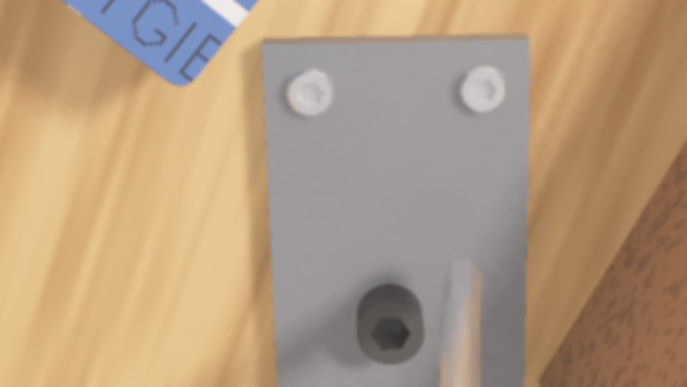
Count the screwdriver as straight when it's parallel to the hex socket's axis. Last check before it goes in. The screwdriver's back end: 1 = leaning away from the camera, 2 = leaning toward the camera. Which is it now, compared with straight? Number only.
1
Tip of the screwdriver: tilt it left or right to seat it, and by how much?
Left by 5°
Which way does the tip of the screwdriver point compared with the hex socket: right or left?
Right
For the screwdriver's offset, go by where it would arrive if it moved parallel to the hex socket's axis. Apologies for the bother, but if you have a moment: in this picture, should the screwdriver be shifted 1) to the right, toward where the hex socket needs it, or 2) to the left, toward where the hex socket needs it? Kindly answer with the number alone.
2
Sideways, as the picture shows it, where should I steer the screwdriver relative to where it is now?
Further left
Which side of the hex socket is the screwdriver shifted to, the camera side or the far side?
The camera side, 8.6 mm.
